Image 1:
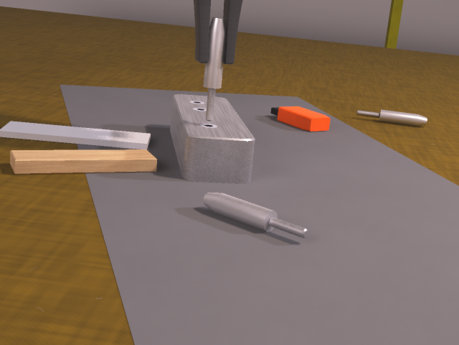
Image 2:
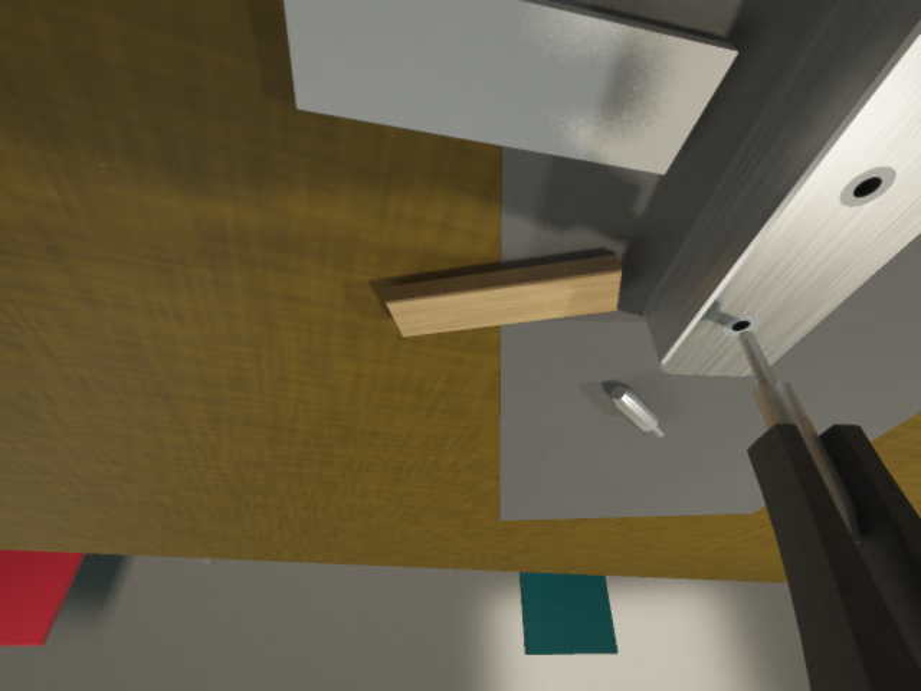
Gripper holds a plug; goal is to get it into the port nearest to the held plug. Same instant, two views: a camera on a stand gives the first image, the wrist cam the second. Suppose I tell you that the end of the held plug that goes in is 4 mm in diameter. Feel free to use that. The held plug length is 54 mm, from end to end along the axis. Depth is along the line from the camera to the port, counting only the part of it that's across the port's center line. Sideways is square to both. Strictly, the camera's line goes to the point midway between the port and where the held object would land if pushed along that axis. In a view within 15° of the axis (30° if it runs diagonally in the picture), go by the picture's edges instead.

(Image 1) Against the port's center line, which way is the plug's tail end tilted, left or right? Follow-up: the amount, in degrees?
right, 0.1 degrees
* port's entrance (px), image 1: (208, 125)
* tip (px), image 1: (209, 120)
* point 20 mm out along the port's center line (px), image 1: (212, 88)
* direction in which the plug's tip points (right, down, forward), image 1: [-0.10, 0.96, 0.26]
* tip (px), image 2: (744, 334)
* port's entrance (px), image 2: (741, 325)
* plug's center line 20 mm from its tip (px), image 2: (774, 398)
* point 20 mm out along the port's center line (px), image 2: (770, 388)
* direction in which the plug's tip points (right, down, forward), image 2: [-0.02, -0.81, 0.58]
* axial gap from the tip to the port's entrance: 2.9 mm
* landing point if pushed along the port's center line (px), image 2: (740, 325)
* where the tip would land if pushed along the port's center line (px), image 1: (208, 125)
